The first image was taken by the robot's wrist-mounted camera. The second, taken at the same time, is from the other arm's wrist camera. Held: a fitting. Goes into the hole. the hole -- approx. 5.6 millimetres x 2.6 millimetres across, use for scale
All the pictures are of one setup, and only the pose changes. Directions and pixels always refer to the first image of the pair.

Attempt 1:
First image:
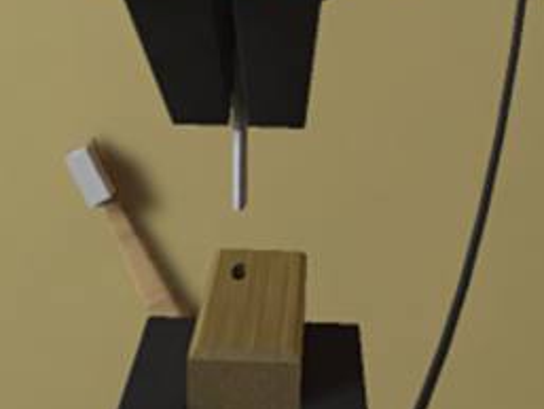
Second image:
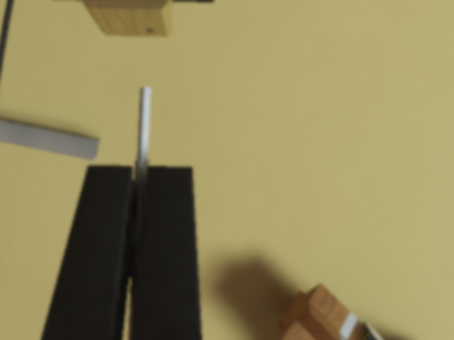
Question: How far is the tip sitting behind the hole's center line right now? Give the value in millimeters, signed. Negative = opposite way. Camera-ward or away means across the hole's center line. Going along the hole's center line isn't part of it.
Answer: 0.0

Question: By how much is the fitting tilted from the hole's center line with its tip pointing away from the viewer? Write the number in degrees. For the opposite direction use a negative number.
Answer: 0

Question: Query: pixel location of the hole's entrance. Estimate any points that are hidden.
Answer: (239, 271)

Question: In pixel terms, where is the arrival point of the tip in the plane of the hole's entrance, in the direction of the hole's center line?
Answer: (239, 271)

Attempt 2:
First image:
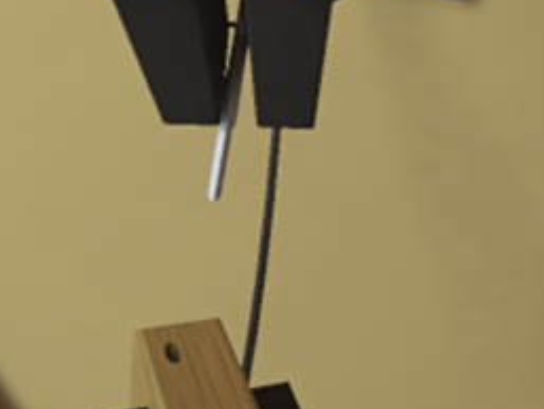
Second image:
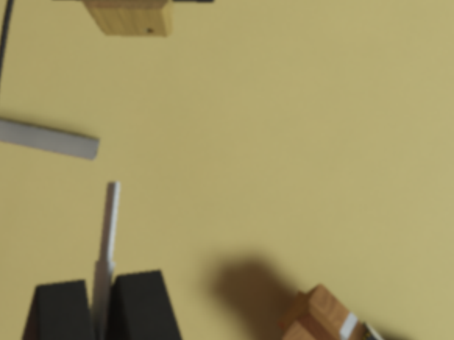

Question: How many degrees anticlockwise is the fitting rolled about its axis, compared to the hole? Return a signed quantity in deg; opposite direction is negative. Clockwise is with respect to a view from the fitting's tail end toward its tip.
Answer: -22

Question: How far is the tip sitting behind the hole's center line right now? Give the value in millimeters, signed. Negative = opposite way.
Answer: 1.7

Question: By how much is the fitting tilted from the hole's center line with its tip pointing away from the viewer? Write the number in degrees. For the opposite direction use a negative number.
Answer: 6

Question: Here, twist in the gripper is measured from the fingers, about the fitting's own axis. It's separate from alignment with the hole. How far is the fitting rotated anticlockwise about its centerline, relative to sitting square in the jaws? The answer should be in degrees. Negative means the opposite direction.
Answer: -1

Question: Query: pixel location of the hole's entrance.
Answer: (172, 352)

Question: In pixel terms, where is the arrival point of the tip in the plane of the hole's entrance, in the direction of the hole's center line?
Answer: (203, 346)

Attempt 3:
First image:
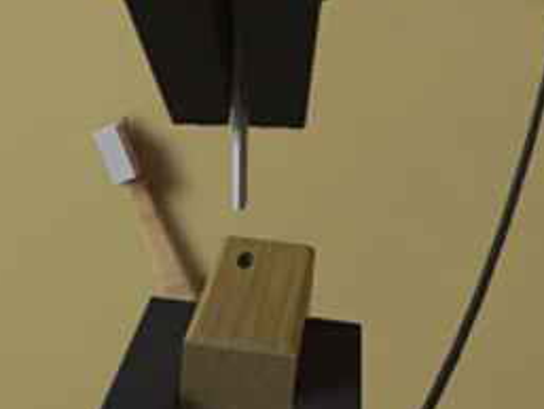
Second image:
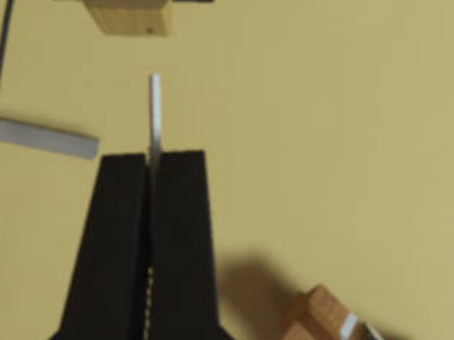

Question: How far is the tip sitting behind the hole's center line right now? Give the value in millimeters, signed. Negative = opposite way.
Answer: 0.7

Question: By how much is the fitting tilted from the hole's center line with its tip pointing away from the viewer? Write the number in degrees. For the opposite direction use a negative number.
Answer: 0

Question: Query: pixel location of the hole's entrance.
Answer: (245, 259)

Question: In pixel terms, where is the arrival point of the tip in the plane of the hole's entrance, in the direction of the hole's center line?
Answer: (236, 257)
